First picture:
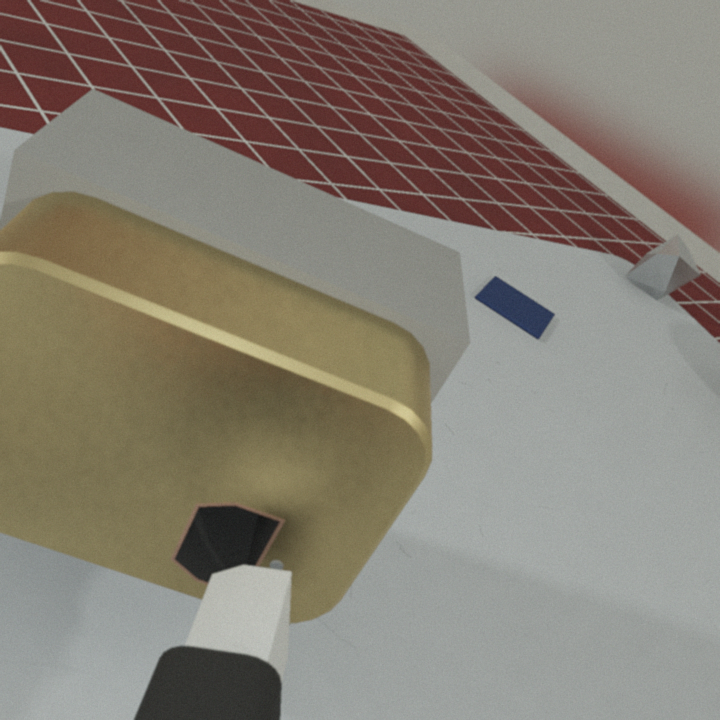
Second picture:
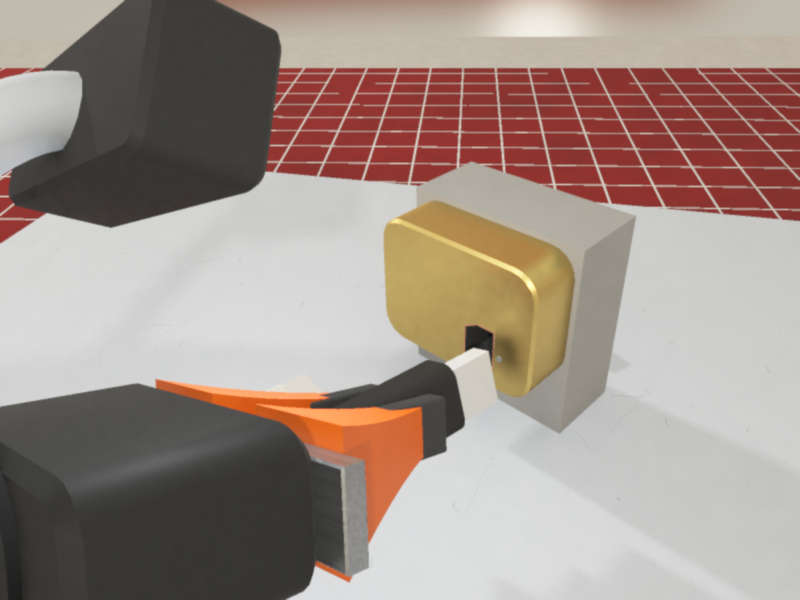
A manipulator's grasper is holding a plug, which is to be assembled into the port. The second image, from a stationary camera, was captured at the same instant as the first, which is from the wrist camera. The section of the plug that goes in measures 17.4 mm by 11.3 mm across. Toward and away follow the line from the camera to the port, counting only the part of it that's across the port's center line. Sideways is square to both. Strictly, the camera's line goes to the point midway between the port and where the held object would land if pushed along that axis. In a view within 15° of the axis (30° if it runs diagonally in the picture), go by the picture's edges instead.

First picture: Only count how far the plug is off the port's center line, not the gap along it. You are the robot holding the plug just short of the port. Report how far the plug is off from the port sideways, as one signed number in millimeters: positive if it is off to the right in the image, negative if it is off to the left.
+6.2 mm
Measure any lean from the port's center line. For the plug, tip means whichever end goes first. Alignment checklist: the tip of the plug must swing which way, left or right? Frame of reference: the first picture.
left
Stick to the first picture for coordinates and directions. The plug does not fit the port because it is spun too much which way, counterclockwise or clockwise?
counterclockwise
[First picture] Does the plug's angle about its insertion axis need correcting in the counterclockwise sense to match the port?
No.
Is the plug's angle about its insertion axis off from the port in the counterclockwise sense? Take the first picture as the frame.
Yes.
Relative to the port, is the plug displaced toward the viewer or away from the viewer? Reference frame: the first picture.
Away from the viewer
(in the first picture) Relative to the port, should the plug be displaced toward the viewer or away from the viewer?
Toward the viewer
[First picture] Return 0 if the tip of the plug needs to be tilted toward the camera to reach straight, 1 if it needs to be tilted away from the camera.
0
